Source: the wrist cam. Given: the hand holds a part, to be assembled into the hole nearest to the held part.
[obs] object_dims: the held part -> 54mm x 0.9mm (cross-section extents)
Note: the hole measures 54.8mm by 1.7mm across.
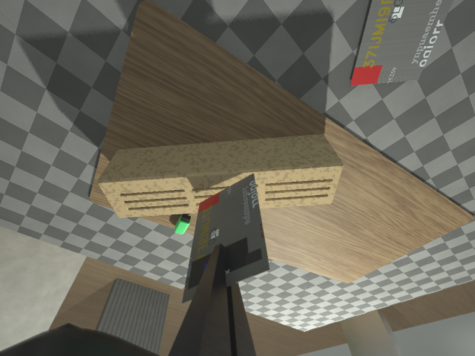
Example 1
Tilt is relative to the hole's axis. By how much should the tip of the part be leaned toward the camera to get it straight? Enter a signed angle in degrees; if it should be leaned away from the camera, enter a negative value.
6°

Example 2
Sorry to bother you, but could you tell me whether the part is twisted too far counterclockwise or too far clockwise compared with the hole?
Counterclockwise
